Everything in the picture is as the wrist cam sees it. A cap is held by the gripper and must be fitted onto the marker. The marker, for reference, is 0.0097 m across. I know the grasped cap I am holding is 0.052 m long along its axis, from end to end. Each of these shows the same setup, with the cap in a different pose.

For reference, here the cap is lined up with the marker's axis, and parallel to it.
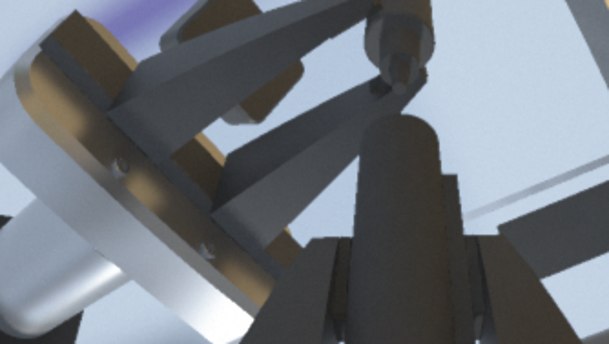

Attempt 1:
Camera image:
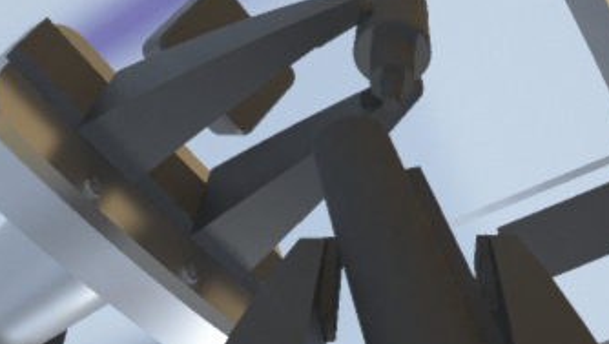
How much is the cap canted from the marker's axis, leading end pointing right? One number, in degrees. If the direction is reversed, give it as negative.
-15
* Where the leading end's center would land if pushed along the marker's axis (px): (354, 121)
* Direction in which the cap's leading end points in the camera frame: [-0.26, -0.65, 0.72]
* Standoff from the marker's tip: 8.7 mm

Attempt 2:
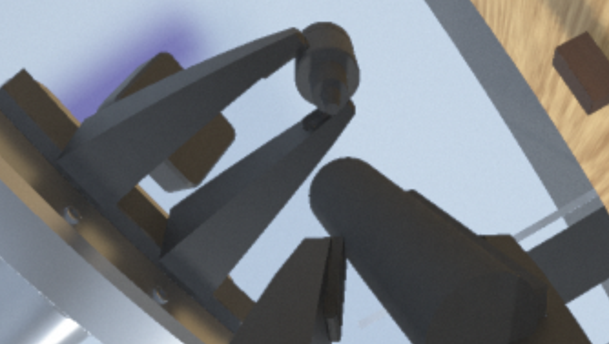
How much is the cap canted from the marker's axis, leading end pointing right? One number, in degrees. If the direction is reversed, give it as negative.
-14
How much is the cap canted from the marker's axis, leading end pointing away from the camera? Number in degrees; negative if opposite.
12
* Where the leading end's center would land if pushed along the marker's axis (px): (334, 127)
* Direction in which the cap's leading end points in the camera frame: [-0.36, -0.31, 0.88]
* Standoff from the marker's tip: 29.3 mm
